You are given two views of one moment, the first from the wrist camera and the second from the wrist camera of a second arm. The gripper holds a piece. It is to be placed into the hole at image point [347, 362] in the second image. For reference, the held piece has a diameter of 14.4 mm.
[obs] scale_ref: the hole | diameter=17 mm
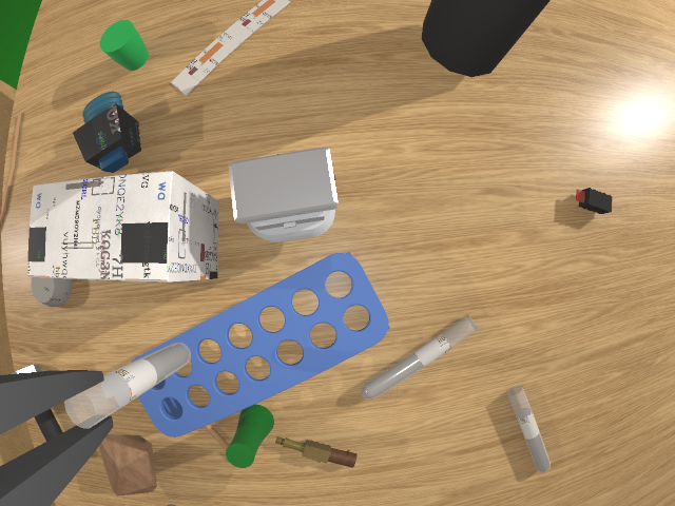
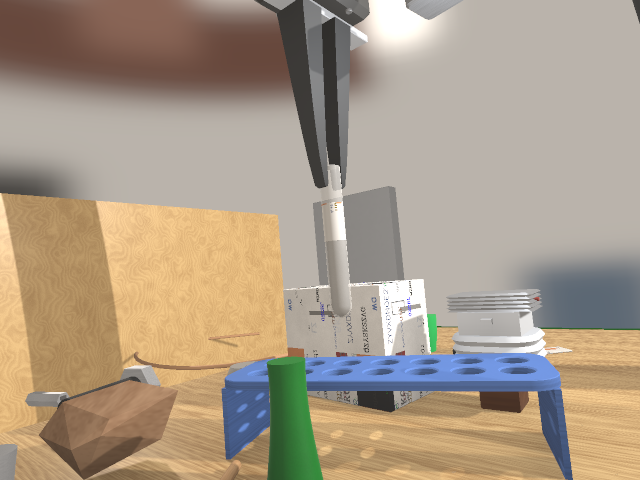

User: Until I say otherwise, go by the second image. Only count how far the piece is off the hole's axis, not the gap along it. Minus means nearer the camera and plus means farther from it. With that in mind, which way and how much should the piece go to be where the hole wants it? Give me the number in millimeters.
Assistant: -8.4 mm

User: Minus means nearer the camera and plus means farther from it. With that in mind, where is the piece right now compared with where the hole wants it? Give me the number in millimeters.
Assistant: +8.4 mm

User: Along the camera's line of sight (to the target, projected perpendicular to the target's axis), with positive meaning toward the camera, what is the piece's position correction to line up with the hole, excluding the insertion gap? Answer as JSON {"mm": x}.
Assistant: {"mm": 8.4}

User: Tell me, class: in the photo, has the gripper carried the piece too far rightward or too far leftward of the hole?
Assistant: It has carried it too far leftward.

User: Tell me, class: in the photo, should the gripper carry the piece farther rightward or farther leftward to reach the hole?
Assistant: It should carry it farther rightward.
